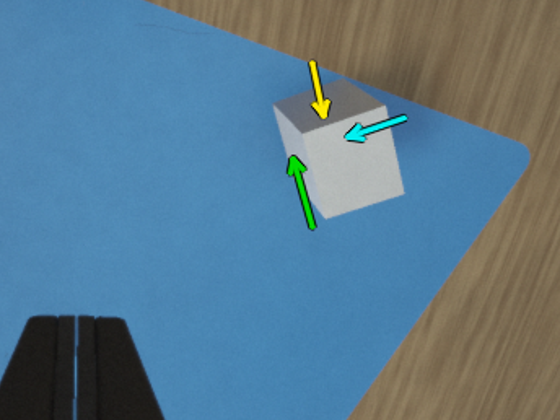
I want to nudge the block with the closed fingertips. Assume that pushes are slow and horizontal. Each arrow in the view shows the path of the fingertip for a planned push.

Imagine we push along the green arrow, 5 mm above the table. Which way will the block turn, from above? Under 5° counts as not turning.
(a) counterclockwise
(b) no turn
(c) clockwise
c
